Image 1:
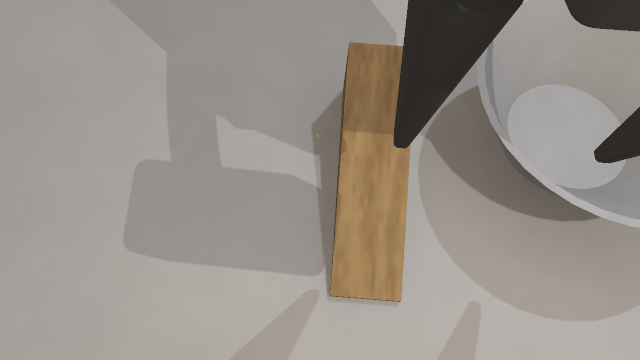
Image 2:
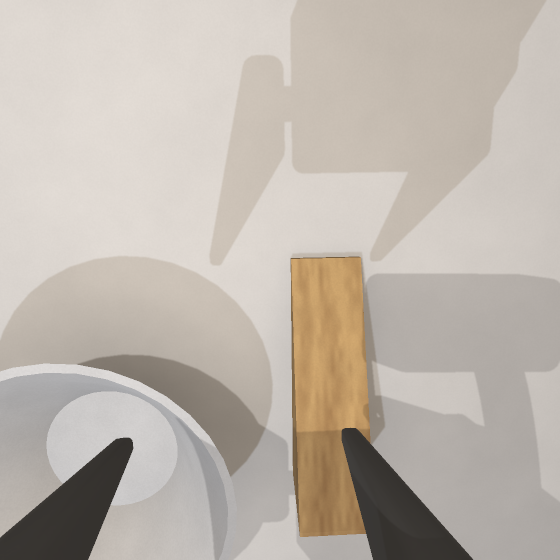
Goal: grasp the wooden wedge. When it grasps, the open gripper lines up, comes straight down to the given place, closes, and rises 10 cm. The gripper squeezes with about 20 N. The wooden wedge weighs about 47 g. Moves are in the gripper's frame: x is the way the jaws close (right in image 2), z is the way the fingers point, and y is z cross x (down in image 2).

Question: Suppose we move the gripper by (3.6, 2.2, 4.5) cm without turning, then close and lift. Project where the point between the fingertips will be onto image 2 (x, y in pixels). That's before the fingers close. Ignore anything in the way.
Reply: (328, 417)

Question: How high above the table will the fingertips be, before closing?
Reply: 2.2 cm

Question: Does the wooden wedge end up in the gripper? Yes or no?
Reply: Yes
